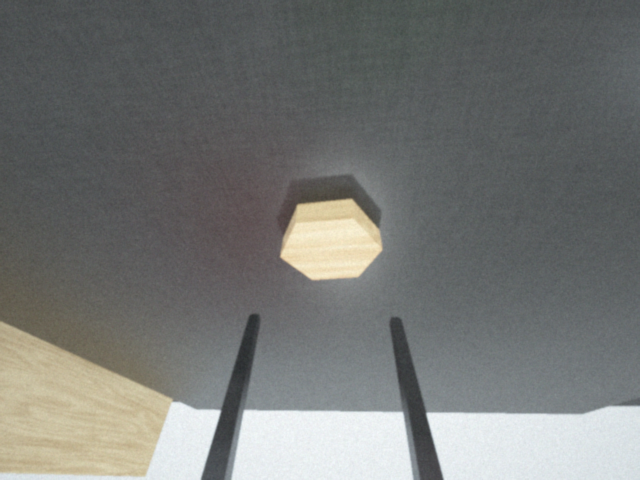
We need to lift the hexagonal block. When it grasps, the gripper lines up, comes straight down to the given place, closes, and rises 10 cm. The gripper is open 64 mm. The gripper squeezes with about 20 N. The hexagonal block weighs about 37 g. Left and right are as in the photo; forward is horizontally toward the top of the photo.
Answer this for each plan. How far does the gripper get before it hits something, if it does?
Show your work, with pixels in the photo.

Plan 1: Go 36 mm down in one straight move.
Path of the gripper's tip: [324, 317] to [325, 259]
Height above the table: 77 mm to 41 mm
Nothing is in the way.
Answer: All the way
